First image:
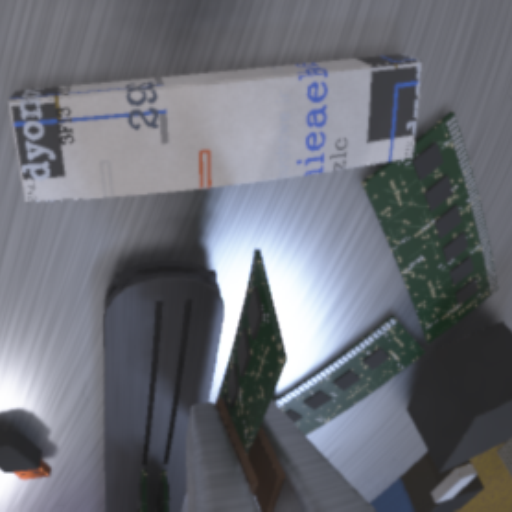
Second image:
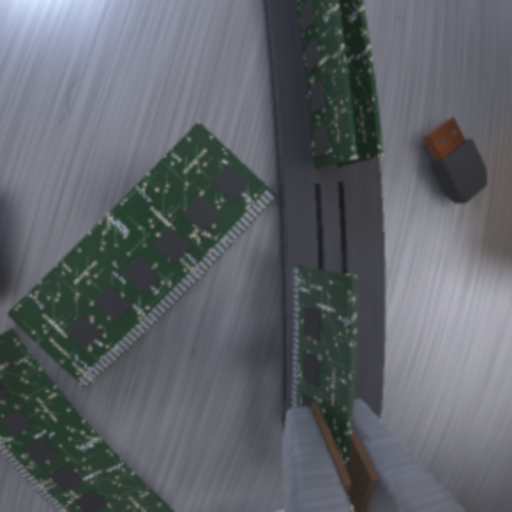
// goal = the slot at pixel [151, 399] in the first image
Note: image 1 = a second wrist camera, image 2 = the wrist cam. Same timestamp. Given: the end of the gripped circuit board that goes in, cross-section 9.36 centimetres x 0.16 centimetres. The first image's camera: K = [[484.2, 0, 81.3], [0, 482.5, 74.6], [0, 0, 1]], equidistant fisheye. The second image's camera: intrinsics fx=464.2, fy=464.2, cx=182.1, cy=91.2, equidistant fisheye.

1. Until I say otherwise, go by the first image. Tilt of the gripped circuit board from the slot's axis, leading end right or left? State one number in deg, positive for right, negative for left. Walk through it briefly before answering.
Leading end at (227, 369)
10 mm back along its center line: (229, 395)
If it were straight, that would be at (232, 394)
The difference has a component of 3.5 px left
At about 3.54 px/mm, that's 3.5 / 3.54 = 1.0 mm
Its back end leans asin(1.0 / 10) = 6° that way, so its leading end points right
Answer: 6

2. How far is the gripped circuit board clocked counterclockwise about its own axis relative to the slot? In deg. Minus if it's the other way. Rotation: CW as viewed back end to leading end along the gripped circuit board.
-2

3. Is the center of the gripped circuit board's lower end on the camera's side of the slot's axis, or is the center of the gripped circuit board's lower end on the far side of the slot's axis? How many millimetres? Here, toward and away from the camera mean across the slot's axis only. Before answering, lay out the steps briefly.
The first image: leading end at (227, 369), slot at (151, 399)
The second image: leading end at (293, 404), slot at (345, 317)
Let g be the gap along the axis, d the offset away from the first image's camera, and s the offset to the right in the first image
s ≈ 25.0 mm
In the first image it looks -6.8 mm out along the axis: 0.79 g + 0.61 d - 0.05 s = -6.8
In the second image it looks 1.8 mm out along the axis: 0.46 g - 0.63 d - 0.63 s = 1.8
Solving: g = 9.3 mm, d = -21.1 mm
Answer: 21.1 mm to the camera's side

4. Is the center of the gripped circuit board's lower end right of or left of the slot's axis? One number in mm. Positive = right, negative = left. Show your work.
Leading end at (227, 369), slot at (151, 399)
Gap along the axis ≈ 9.3 mm
Pushed straight in, it lands at (222, 348)
Its miss has a component of 77.4 px right
Scale that way ≈ 3.1 px/mm
Offset = 77.4 / 3.1 = 25.0 mm
Answer: 25.0

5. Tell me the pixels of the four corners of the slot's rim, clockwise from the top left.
(155, 305), (162, 305), (147, 462), (142, 462)

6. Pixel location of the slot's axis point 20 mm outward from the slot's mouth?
(153, 446)

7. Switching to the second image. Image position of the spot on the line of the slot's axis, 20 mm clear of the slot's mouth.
(370, 331)

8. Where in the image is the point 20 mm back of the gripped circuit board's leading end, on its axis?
(320, 427)

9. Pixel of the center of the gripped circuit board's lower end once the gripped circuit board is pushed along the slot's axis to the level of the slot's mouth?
(286, 393)
